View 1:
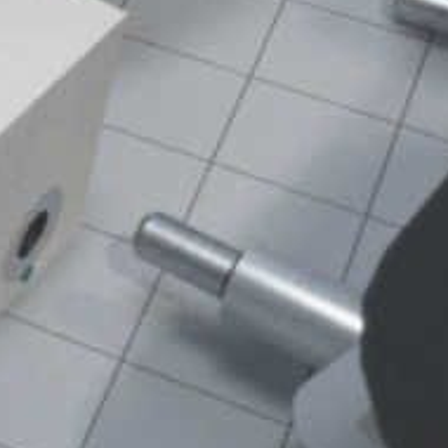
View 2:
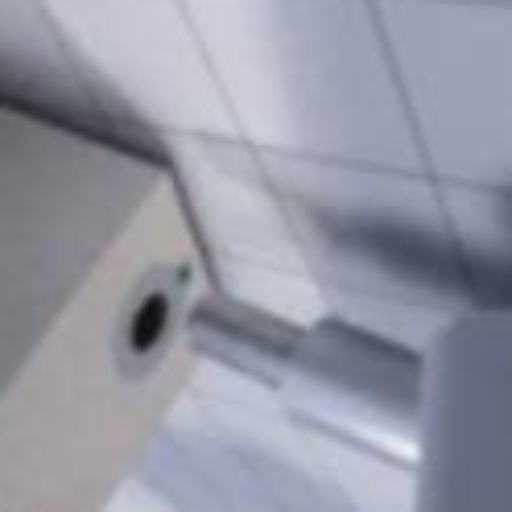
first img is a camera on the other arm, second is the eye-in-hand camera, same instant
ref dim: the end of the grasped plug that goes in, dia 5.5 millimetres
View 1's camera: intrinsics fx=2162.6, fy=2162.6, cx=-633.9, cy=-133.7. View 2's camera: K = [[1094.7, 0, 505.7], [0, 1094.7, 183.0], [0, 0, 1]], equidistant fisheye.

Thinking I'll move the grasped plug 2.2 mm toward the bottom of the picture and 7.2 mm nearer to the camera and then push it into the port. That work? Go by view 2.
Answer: Not yet. That move goes the wrong way. Shift the grasped plug 2.2 mm toward the bottom of the picture and 7.2 mm further from the camera. Then guide it straight in.
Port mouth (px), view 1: (32, 234)
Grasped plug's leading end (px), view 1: (141, 230)
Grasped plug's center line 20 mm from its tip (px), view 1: (326, 323)
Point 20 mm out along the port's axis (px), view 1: (208, 332)
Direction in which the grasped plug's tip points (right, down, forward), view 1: [-0.72, -0.37, 0.59]
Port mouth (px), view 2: (149, 322)
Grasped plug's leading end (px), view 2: (199, 317)
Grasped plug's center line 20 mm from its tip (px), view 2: (410, 410)
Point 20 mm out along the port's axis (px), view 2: (337, 404)
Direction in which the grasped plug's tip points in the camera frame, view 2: [-0.91, -0.31, 0.28]
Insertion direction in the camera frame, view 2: [-0.92, -0.30, 0.25]
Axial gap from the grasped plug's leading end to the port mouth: 8.3 mm
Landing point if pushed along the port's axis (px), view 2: (122, 282)
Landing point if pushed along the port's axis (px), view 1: (70, 192)
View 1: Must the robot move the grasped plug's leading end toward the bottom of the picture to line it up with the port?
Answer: Yes
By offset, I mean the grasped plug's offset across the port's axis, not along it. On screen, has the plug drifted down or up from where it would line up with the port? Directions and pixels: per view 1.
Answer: Up
